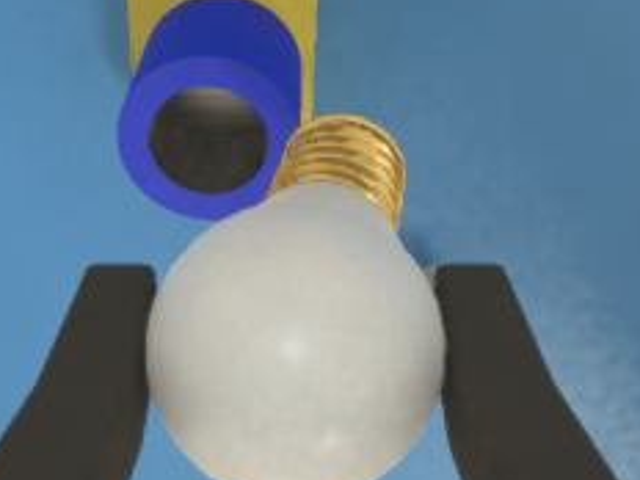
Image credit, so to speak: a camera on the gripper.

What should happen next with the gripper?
Swing the gripped light bulb's back end 9.2° to the right and 5.0° nearer to the camera, pivoting on its leading end. Shift the gripped light bulb 19.3 mm to the left and 4.7 mm further from the camera. Then guide it straight in.
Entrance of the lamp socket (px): (208, 142)
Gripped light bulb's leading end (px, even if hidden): (345, 165)
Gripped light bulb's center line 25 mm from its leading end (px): (313, 282)
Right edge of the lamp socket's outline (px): (268, 146)
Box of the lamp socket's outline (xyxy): [148, 87, 268, 194]
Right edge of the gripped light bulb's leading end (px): (402, 174)
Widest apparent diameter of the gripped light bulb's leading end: 115 px
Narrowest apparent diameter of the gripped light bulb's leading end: 95 px
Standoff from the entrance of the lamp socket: 12.5 mm
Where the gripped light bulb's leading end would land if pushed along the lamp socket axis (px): (343, 123)
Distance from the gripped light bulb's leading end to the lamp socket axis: 19.9 mm
